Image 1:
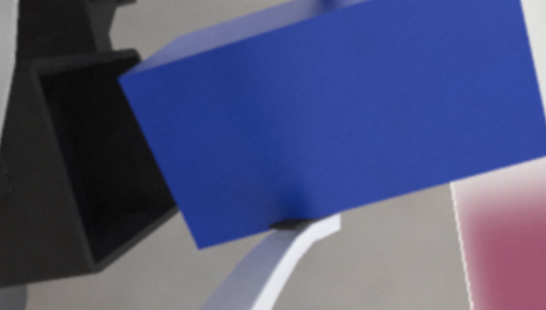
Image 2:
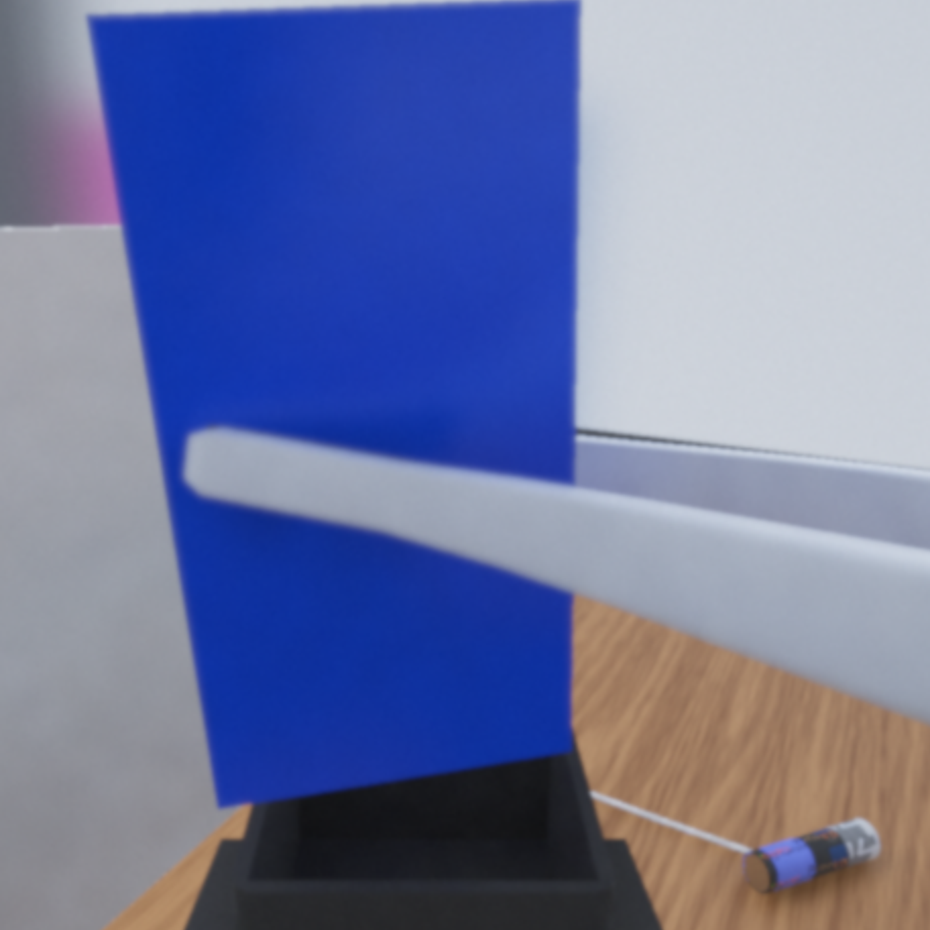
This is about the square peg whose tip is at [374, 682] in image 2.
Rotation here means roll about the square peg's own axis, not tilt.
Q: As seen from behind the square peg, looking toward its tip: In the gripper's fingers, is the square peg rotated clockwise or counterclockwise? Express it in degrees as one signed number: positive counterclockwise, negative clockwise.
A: +21.4
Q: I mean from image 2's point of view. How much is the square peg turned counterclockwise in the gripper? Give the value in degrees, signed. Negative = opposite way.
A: +21.4
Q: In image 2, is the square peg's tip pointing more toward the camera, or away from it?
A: away
